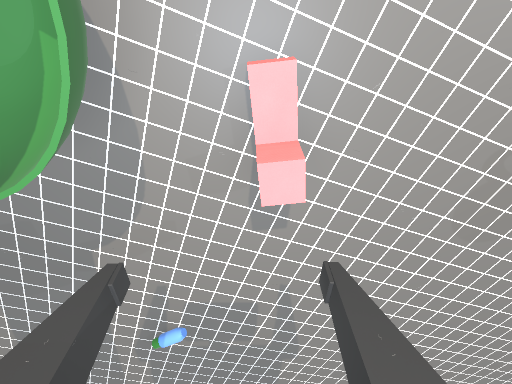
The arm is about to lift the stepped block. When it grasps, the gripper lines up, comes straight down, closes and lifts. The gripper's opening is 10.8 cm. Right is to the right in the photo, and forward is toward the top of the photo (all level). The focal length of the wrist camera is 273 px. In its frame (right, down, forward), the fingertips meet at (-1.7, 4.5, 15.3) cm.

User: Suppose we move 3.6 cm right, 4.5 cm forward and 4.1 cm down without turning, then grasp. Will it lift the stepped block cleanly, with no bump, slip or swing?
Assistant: No.
